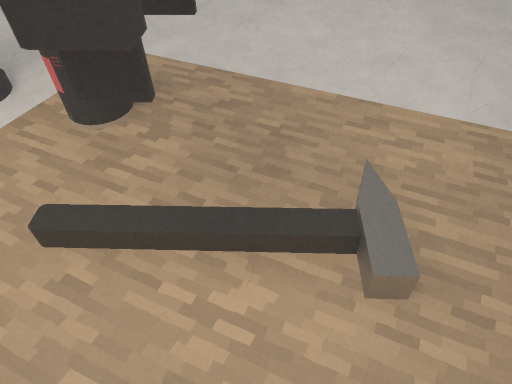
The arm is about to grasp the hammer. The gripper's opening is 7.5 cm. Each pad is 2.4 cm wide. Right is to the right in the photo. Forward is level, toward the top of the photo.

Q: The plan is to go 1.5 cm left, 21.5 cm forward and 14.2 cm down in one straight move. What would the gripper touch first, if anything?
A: Nothing
